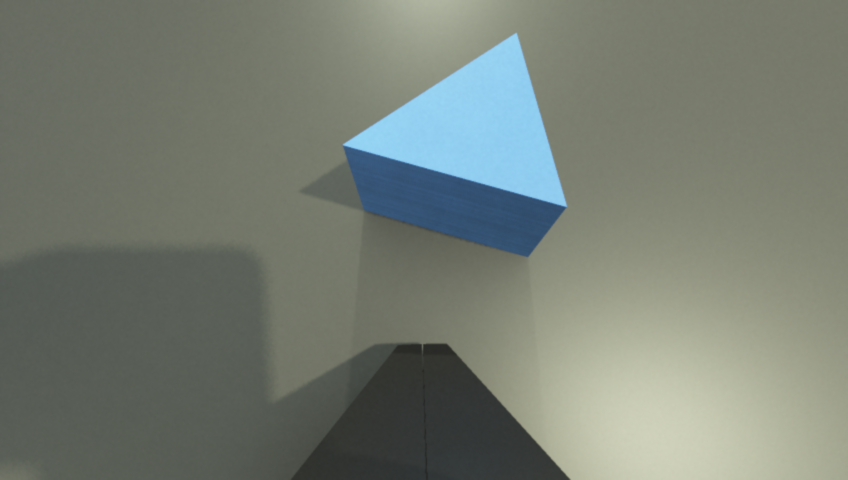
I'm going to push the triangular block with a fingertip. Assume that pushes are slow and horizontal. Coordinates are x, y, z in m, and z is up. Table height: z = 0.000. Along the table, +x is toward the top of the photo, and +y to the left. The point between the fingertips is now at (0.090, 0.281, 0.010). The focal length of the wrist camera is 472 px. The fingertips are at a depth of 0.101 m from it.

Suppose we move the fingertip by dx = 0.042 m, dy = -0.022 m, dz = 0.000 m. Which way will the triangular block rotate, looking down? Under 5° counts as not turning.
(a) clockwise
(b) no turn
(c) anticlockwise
c

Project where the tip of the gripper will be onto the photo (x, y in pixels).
(513, 171)

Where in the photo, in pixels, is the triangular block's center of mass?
(467, 164)

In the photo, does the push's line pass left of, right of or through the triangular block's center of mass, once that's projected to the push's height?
Right of it
